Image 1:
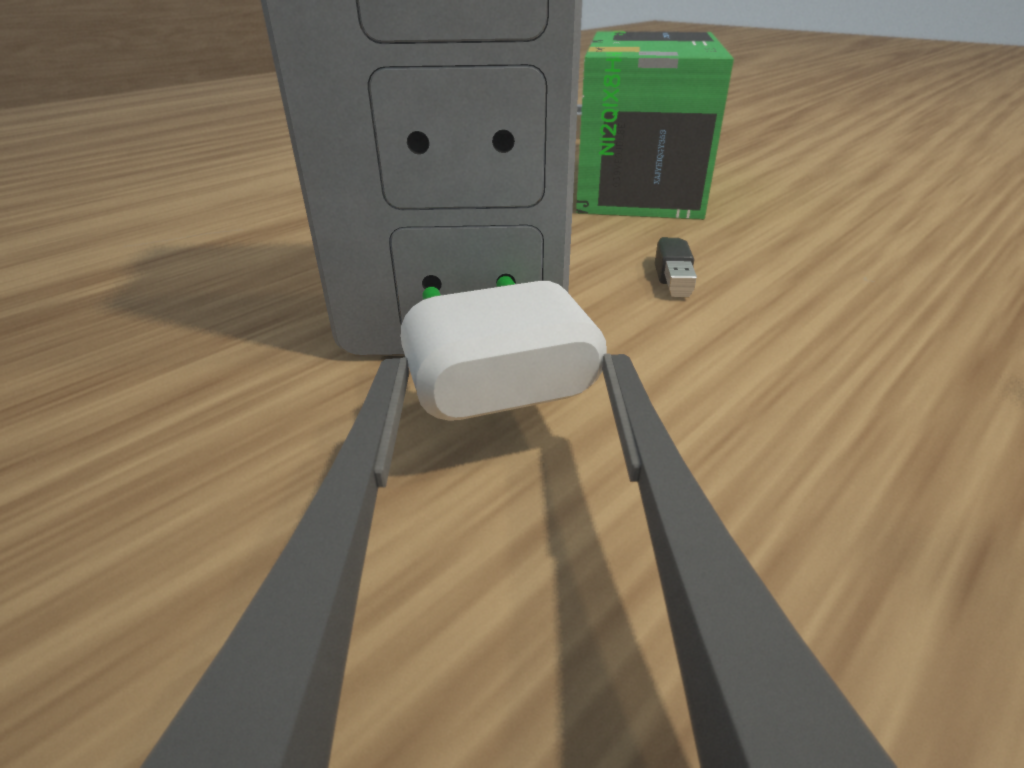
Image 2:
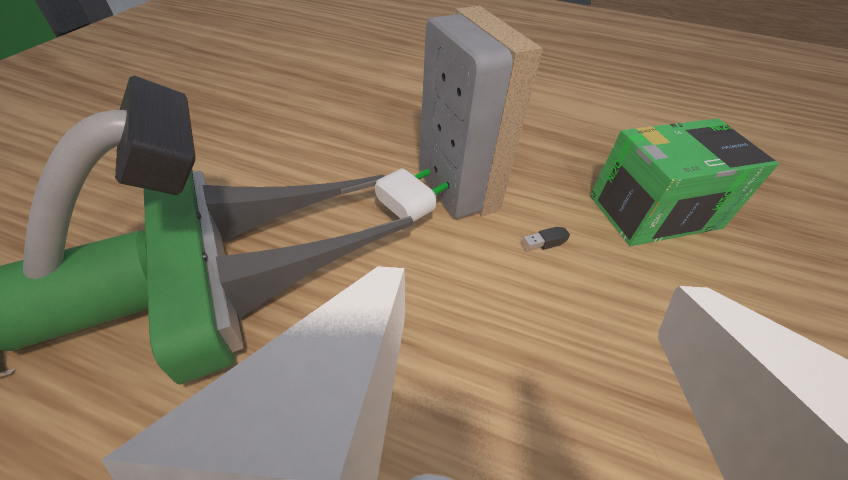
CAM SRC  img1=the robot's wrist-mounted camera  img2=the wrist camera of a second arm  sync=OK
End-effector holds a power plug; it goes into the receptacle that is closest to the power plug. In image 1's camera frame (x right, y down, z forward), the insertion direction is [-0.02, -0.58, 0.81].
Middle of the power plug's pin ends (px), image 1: [467, 288]
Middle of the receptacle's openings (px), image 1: [468, 283]
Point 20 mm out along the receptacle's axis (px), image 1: [465, 322]
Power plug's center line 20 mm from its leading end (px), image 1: [489, 326]
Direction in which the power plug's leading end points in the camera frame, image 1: [-0.30, -0.55, 0.78]
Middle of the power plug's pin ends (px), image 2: [437, 177]
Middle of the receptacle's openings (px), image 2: [441, 177]
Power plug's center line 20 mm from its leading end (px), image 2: [416, 189]
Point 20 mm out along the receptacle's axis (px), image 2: [416, 184]
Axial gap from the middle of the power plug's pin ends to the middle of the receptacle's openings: 3 mm
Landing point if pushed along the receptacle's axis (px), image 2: [441, 176]
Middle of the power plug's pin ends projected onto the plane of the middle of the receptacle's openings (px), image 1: [468, 282]

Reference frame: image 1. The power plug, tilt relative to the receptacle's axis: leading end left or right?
Left

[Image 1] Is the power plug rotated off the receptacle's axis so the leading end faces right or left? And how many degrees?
Left, 16 deg

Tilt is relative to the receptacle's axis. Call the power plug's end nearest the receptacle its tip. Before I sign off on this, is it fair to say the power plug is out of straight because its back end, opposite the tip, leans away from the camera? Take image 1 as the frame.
No

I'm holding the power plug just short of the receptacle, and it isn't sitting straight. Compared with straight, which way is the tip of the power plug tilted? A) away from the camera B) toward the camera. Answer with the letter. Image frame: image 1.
A

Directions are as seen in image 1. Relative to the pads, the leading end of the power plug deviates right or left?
Left

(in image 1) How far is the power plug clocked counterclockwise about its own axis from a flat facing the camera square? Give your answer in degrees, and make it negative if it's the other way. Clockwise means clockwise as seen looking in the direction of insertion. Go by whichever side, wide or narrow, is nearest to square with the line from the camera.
-24
